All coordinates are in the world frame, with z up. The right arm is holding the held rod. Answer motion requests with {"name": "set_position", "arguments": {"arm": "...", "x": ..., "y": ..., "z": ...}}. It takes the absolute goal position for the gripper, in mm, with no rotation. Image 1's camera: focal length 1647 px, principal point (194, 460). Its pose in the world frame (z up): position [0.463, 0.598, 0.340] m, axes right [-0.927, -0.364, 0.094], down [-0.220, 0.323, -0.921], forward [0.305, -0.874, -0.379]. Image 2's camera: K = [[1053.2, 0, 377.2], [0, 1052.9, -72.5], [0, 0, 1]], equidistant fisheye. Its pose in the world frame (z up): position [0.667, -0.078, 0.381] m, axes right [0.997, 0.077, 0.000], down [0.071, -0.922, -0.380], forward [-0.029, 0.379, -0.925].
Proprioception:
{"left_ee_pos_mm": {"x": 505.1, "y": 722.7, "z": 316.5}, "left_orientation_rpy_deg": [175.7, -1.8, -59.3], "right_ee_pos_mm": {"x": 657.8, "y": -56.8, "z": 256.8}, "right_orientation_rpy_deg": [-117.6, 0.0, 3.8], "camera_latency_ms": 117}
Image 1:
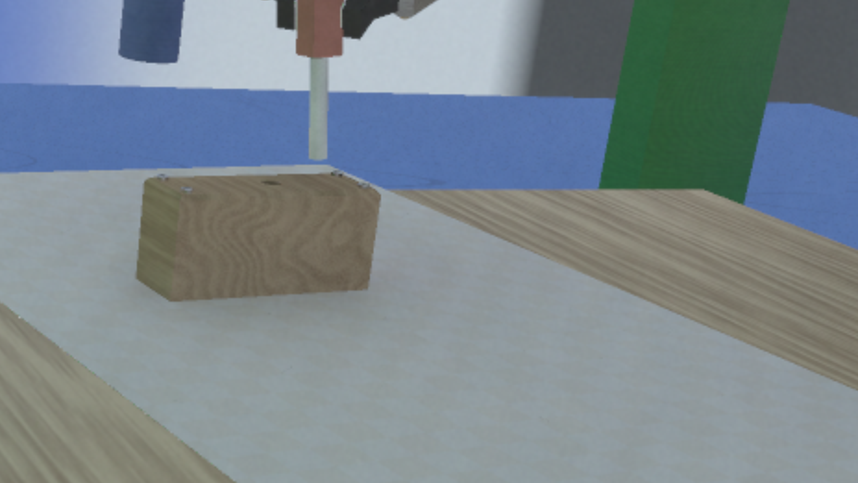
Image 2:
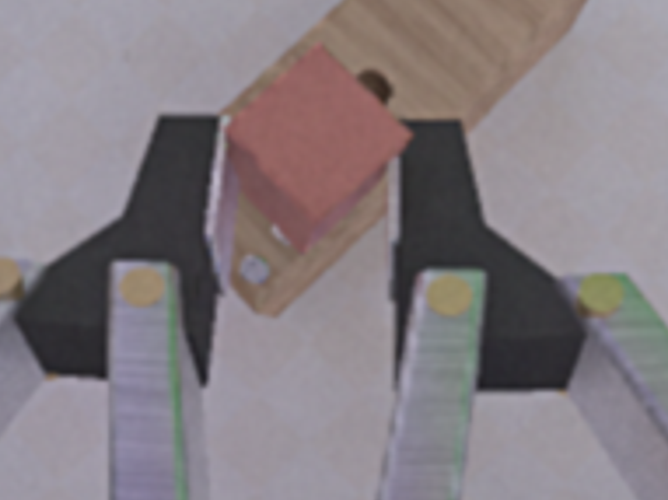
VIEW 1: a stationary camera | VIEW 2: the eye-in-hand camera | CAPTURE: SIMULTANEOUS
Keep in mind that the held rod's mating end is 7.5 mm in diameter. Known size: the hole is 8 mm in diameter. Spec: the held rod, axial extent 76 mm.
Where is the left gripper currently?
{"x": 505.1, "y": 722.7, "z": 316.5}

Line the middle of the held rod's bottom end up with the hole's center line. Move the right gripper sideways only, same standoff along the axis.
{"name": "set_position", "arguments": {"arm": "right", "x": 668.7, "y": -30.7, "z": 256.8}}

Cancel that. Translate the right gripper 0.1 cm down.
{"name": "set_position", "arguments": {"arm": "right", "x": 657.8, "y": -56.8, "z": 255.8}}
